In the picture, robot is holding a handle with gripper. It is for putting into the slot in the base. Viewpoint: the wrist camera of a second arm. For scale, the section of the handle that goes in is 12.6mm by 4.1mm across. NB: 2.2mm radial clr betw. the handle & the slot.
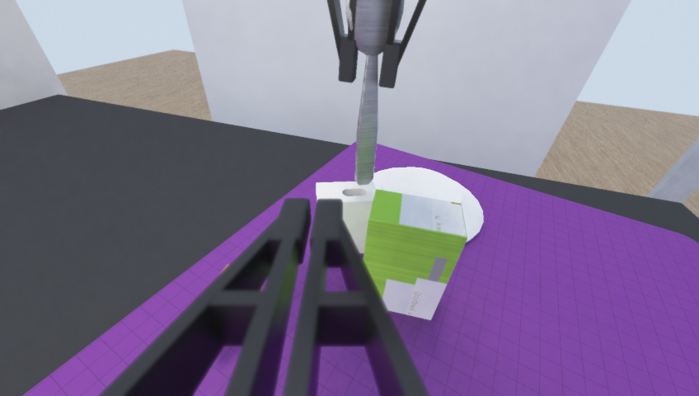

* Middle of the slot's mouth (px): (354, 192)
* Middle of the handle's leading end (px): (363, 183)
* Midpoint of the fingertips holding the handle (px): (366, 82)
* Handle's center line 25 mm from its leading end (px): (366, 149)
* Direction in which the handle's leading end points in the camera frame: [-0.02, 0.80, 0.60]
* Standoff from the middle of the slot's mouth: 6.5 mm
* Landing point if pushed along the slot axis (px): (363, 191)
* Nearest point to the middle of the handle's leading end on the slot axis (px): (355, 184)
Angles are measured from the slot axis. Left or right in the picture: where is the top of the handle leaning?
Left
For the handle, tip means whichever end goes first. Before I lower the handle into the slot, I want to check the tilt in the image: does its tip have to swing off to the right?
No
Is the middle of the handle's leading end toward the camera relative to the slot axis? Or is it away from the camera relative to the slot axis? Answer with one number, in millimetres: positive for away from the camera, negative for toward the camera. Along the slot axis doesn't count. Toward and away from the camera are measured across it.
1.5
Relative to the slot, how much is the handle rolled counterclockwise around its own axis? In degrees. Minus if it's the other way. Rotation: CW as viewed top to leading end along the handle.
6
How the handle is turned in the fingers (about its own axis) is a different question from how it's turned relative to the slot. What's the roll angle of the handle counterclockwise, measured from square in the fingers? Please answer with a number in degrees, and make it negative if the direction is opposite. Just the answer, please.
26
